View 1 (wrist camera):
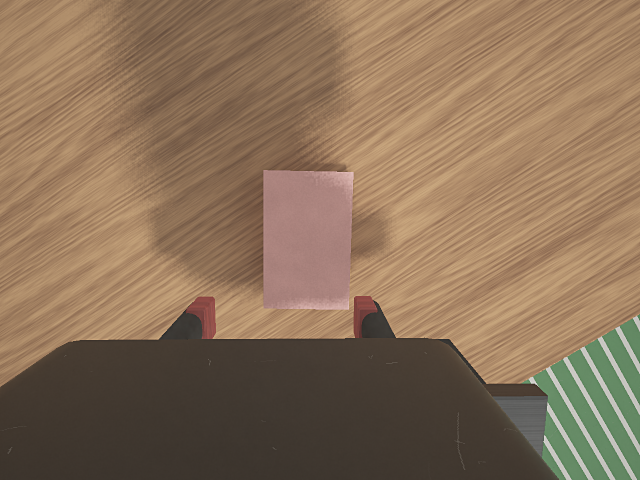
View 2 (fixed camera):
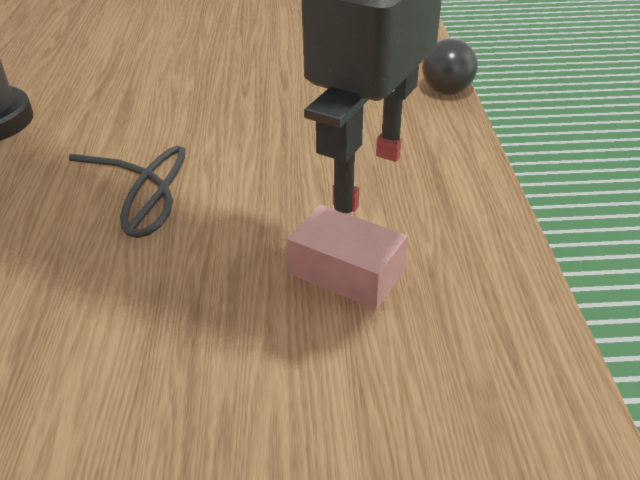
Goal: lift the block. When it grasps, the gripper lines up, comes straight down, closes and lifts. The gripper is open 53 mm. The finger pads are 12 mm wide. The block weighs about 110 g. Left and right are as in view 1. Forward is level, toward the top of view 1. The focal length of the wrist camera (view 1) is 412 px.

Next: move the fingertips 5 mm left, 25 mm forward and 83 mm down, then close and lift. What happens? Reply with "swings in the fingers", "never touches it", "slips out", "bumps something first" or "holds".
bumps something first

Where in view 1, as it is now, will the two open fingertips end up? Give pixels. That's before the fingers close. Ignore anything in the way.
[237, 223] and [329, 223]
